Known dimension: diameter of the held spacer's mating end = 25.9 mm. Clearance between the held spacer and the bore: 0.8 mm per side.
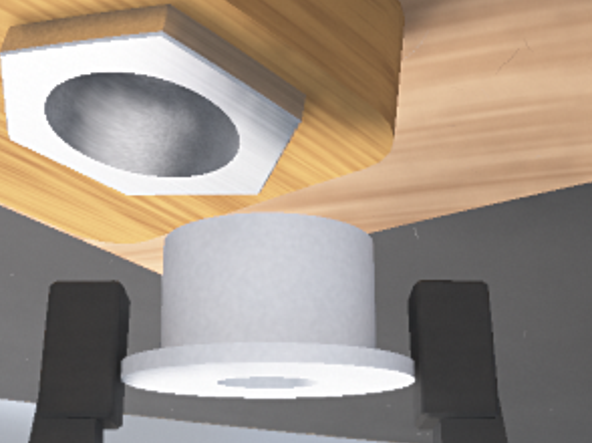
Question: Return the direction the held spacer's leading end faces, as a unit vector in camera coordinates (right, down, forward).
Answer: [0.00, -0.99, 0.15]
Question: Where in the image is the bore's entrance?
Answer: [140, 129]
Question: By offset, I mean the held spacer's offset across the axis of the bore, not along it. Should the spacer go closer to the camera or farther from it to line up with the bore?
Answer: Farther
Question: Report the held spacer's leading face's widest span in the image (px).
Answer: 209
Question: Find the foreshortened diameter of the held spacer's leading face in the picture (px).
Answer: 60
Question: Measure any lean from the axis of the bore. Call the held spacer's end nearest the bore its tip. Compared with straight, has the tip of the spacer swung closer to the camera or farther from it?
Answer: closer
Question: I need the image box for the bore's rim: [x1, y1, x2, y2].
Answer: [44, 71, 239, 177]
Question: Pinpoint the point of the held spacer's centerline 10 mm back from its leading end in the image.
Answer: [268, 325]
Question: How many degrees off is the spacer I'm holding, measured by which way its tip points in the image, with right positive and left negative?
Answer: -9°
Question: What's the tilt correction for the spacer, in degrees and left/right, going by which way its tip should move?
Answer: 9° right
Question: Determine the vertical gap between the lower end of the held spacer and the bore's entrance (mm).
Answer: 15
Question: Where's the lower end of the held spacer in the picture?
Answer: [268, 246]
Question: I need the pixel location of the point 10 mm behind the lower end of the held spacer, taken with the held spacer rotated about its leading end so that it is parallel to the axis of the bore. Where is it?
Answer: [256, 322]
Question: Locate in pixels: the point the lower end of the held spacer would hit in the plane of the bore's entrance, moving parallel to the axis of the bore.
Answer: [285, 140]
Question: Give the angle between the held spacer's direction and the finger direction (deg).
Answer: 10
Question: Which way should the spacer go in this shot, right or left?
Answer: It should go left.
